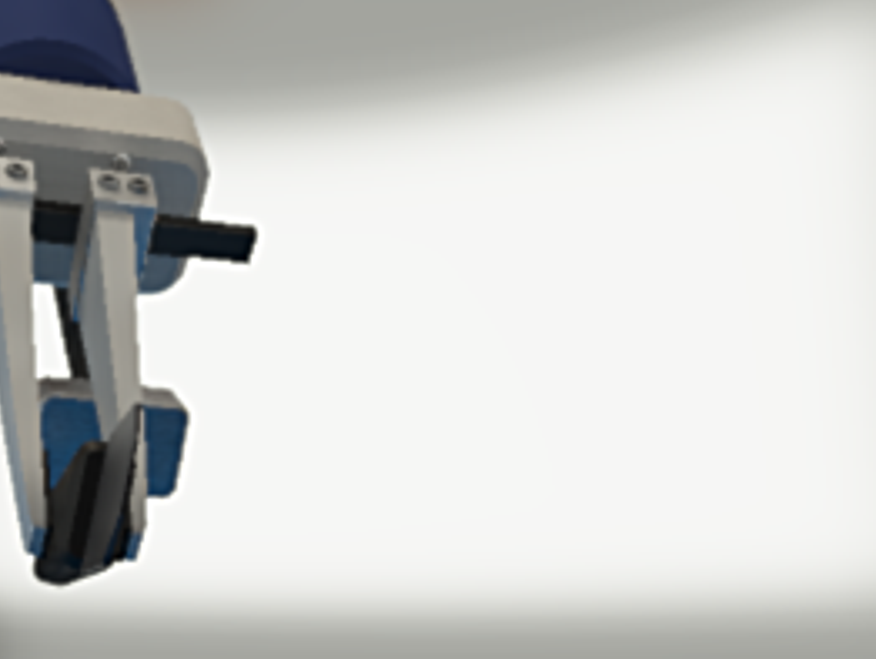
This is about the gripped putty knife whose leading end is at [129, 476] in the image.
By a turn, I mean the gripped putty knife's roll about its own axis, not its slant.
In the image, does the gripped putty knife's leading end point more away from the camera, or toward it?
toward

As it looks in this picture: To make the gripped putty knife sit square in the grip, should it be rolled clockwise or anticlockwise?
anticlockwise
